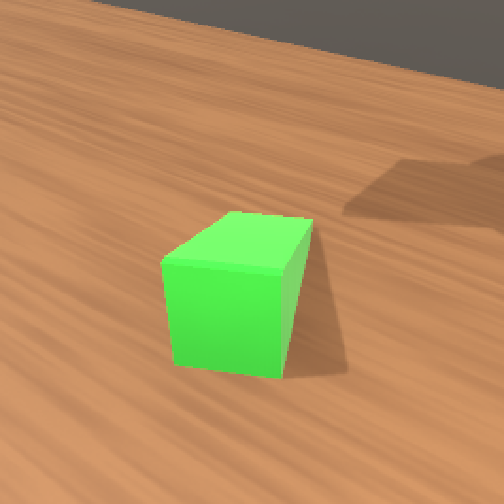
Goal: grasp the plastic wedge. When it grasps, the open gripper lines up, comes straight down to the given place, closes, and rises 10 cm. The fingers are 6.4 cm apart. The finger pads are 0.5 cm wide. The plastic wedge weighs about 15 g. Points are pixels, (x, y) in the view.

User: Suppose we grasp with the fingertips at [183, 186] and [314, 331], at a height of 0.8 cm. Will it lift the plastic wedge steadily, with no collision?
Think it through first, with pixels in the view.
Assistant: Way in: clear.
The fingers overlap it by 1.5 cm from their tips.
They meet a corner or a slope.
That's too steep for friction to hold.
Answer: No
